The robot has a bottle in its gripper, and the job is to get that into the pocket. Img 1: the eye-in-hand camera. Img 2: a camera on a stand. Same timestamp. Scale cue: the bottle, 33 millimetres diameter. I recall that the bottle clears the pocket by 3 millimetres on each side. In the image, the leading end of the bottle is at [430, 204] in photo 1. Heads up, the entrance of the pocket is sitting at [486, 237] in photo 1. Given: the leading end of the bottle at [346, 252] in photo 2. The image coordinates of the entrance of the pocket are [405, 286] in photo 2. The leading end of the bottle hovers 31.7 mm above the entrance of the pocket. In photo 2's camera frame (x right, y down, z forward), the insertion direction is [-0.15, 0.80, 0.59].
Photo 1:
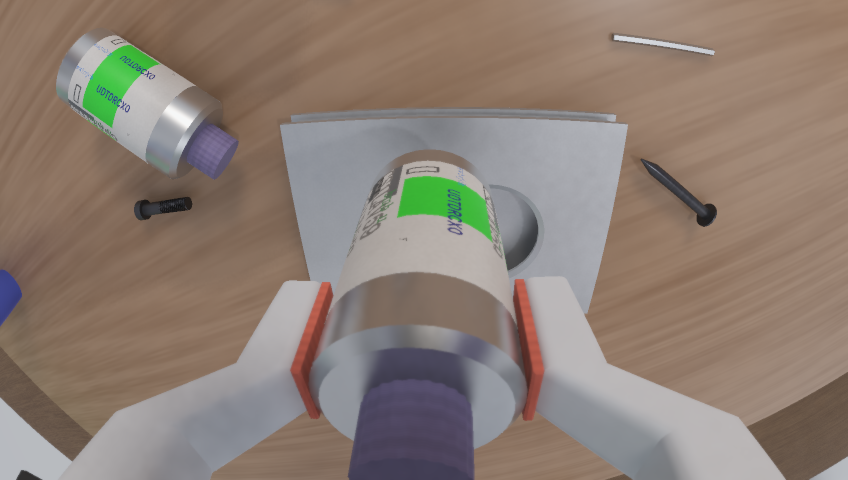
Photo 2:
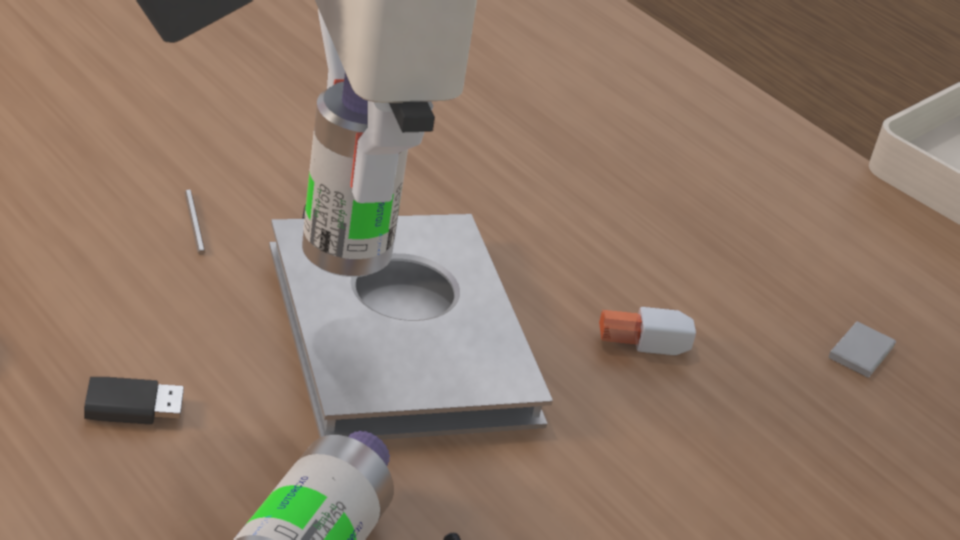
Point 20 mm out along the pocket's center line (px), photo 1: [491, 270]
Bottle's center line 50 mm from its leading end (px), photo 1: [421, 344]
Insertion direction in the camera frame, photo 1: [0.05, -0.54, 0.84]
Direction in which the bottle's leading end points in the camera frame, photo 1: [0.05, -0.54, 0.84]
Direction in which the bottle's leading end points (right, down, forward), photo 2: [-0.15, 0.80, 0.59]
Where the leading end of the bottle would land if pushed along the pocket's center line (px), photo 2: [338, 320]
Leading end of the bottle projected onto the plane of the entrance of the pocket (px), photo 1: [433, 160]
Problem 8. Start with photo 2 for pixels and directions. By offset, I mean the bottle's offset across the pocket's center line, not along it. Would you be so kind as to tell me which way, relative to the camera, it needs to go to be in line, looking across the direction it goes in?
Away from the camera
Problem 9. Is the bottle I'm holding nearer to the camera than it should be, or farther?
It's nearer than it should be.
